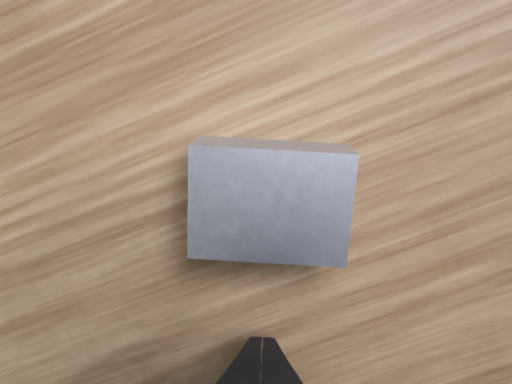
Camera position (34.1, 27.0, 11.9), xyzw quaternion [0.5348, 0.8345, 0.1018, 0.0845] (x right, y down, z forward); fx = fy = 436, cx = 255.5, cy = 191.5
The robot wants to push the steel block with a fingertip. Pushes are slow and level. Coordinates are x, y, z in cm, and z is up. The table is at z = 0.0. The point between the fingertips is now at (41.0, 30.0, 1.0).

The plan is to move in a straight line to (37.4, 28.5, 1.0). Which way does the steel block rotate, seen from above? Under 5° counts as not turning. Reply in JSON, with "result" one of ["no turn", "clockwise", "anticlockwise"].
{"result": "no turn"}

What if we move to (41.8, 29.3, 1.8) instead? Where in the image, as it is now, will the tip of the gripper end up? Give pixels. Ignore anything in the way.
(226, 377)

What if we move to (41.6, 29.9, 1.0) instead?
(251, 362)
